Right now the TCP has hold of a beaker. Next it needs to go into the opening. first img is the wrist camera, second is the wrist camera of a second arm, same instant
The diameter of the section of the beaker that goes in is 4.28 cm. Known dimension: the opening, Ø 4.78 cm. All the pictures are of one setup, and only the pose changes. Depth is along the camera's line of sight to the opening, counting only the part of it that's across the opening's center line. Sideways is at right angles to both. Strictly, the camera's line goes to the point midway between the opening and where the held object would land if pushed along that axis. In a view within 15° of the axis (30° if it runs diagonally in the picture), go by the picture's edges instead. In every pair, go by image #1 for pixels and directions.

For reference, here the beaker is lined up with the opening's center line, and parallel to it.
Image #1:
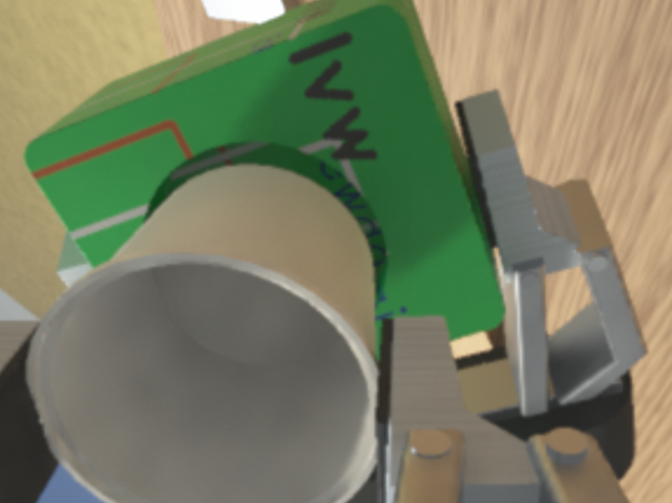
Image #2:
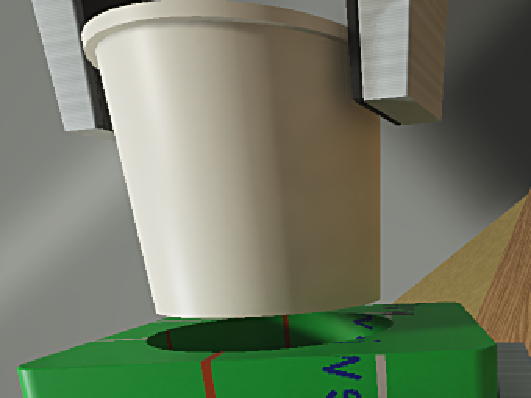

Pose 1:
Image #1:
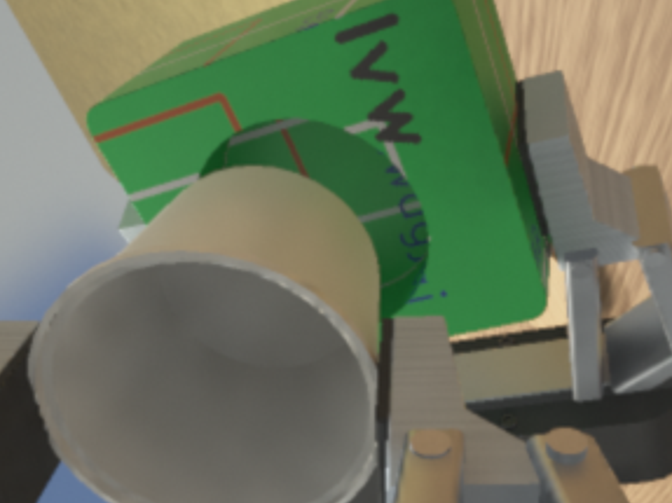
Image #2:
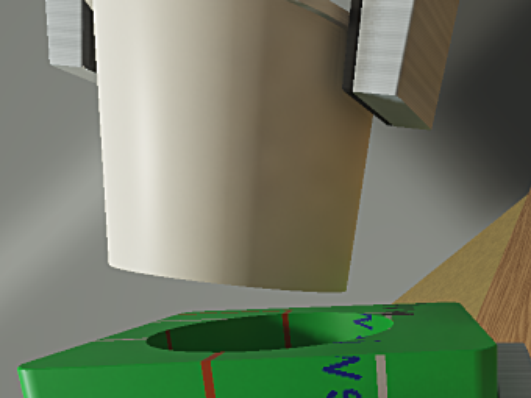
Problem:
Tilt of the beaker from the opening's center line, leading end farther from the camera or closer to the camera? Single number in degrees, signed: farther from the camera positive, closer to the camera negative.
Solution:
9

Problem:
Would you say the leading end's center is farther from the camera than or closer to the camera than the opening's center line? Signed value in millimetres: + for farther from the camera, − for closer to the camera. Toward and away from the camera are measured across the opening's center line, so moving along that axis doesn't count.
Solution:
5.7

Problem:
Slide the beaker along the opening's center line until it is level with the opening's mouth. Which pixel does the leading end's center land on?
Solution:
(283, 247)

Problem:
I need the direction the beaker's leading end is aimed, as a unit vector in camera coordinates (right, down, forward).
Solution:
[0.02, -0.53, 0.85]

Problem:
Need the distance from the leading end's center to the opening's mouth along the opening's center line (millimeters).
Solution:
10.6 mm

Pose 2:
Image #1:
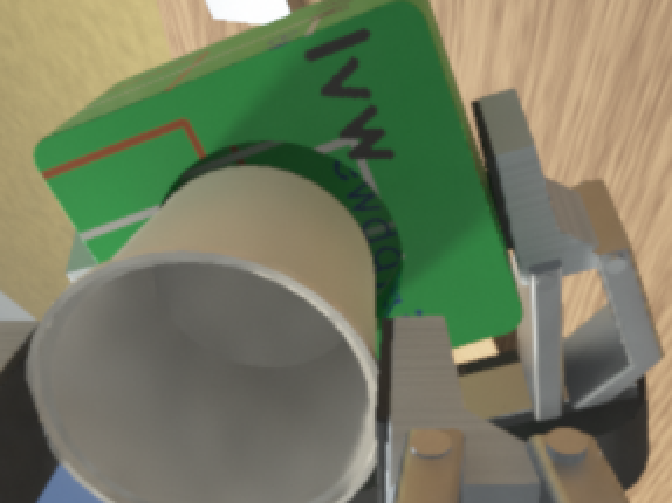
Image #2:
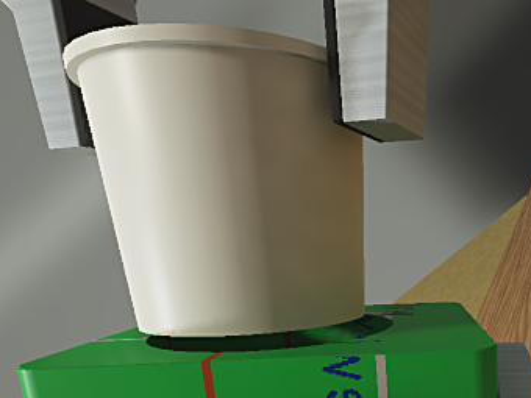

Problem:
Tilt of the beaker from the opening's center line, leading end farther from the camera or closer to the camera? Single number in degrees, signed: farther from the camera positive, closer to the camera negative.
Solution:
0

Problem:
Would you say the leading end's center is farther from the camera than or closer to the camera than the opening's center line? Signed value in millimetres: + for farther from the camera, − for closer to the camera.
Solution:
2.5

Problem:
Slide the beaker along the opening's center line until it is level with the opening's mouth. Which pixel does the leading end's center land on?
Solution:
(263, 270)

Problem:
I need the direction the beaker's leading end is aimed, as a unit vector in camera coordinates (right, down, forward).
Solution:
[-0.01, -0.53, 0.85]

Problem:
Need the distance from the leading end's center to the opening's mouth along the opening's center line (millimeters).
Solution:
2.2 mm

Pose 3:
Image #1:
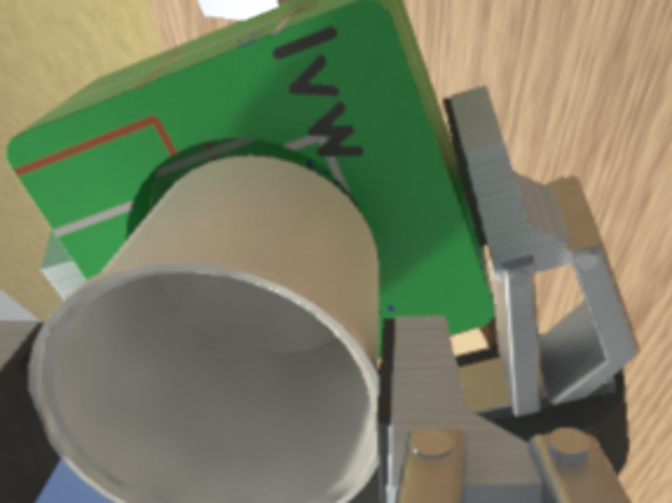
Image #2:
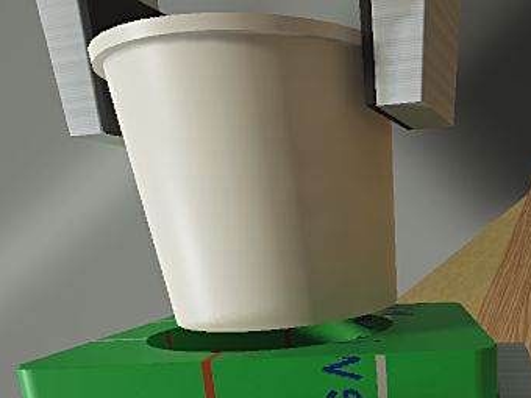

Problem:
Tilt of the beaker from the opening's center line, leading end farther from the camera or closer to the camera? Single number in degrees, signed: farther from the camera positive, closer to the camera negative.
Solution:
-4

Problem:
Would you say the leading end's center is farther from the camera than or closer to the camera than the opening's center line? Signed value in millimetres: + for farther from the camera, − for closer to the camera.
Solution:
-2.3

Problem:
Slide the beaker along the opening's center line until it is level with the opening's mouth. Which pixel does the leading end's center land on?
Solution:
(268, 254)

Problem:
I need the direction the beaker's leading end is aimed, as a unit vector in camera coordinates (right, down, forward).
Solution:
[0.01, -0.59, 0.81]

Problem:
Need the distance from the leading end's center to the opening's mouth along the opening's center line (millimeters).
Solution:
4.2 mm

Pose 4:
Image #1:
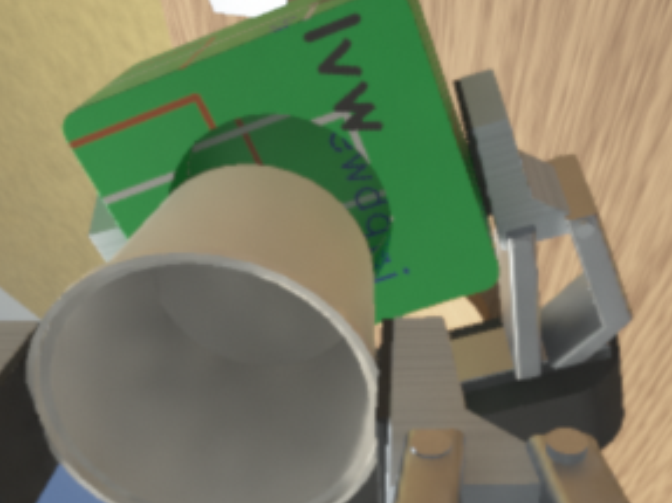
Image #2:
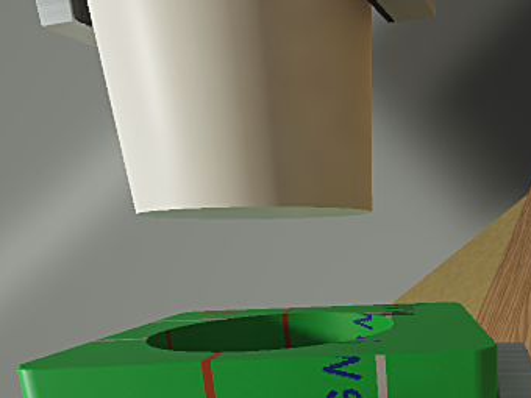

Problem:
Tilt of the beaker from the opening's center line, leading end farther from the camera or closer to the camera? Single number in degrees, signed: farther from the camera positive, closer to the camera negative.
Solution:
0

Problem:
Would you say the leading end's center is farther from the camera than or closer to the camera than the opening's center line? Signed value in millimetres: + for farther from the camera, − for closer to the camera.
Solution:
0.4

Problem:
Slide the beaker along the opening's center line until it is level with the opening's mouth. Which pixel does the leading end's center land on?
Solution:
(278, 226)

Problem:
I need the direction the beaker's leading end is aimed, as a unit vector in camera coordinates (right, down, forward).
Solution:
[-0.01, -0.54, 0.84]

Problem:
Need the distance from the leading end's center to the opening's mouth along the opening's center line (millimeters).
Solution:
22.5 mm
